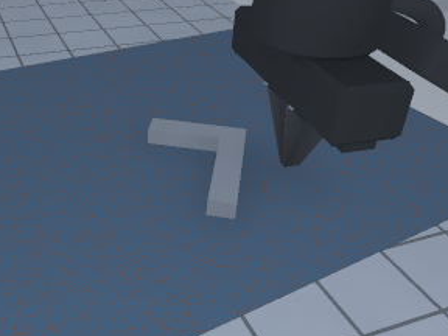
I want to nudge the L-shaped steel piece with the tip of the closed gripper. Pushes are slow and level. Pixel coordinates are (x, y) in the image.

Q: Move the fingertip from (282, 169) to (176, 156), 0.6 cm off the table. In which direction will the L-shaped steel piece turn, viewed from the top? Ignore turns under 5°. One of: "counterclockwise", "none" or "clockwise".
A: clockwise
